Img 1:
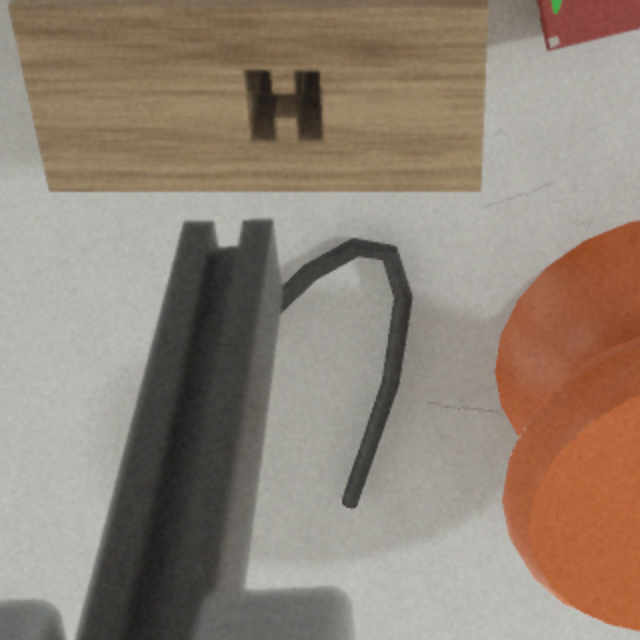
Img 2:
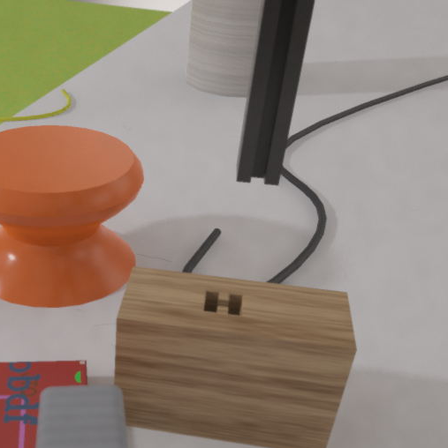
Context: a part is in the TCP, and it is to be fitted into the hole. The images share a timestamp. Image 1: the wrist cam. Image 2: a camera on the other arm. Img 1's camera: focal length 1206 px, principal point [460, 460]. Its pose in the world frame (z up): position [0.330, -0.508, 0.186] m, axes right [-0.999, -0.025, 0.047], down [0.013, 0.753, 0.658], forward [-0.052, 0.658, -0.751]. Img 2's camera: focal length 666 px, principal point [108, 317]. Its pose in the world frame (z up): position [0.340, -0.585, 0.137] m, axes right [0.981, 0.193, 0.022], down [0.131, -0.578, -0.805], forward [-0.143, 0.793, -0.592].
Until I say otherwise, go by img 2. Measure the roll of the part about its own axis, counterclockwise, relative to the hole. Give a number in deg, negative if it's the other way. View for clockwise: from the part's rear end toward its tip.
2
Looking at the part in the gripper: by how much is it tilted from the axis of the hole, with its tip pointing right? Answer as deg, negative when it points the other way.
-1
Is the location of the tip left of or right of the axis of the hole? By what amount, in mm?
Right, 3.1 mm
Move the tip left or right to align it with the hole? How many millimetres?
Left, 3.1 mm
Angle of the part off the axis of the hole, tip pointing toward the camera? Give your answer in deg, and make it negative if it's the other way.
0
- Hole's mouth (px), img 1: [284, 107]
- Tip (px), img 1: [234, 258]
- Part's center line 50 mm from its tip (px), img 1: [167, 610]
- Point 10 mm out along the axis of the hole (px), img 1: [279, 143]
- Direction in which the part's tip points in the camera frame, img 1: [-0.04, -0.66, 0.75]
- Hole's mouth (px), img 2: [223, 302]
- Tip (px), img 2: [256, 175]
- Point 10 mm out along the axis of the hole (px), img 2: [228, 269]
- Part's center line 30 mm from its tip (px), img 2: [280, 37]
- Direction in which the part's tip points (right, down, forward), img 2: [-0.03, 0.81, 0.59]
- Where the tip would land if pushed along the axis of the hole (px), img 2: [235, 302]
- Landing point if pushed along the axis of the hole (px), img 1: [260, 111]
